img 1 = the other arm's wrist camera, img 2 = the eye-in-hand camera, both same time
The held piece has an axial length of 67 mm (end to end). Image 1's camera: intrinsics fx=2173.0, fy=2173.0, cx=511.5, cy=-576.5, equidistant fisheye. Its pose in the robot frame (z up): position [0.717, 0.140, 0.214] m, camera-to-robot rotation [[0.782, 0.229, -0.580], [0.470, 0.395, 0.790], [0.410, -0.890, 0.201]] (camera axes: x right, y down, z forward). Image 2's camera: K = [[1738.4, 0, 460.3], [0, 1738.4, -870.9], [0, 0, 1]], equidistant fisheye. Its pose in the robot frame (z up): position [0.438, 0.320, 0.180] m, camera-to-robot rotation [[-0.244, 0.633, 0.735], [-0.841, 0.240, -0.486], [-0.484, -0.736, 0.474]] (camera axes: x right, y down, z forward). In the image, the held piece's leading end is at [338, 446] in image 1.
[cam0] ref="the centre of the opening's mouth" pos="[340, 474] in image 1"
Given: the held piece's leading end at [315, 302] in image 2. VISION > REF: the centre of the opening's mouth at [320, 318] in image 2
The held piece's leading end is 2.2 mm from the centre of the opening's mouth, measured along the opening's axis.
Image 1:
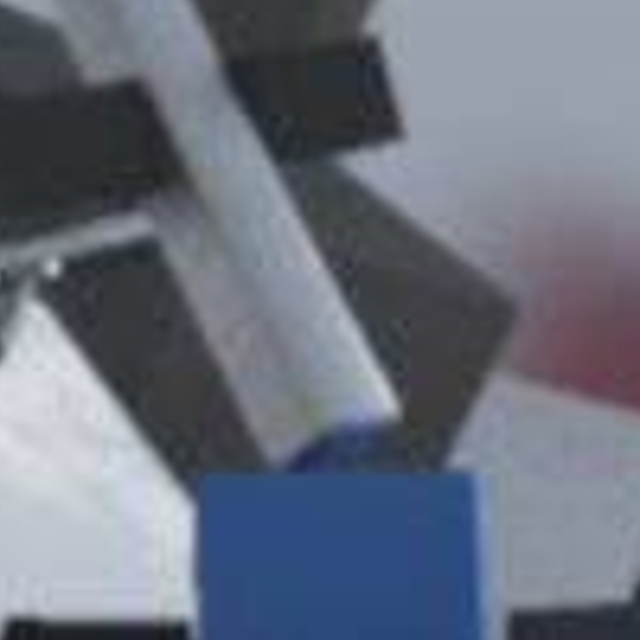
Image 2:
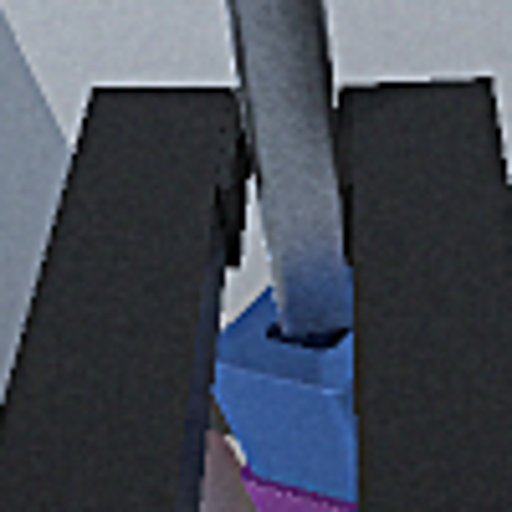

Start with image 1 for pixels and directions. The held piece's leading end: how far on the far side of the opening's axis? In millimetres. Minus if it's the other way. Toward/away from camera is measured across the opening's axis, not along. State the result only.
-0.2
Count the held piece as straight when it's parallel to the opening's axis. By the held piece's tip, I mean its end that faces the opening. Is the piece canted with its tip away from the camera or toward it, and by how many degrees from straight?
Tip toward the camera, 13°
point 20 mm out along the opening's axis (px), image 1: [330, 226]
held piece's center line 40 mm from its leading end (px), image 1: [133, 35]
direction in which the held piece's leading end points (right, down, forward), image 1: [0.47, 0.68, -0.57]
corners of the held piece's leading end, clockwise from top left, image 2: [275, 280], [343, 269], [357, 324], [286, 335]
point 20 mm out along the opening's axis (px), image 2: [259, 176]
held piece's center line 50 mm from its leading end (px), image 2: [275, 21]
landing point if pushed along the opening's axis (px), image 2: [322, 317]
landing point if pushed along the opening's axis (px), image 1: [339, 474]
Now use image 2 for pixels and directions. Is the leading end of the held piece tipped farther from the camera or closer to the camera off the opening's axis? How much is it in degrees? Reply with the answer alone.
farther, 26 deg
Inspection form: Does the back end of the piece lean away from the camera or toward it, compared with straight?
The back end leans 26° toward the camera.
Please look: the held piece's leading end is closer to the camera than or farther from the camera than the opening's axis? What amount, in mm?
farther, 0.1 mm
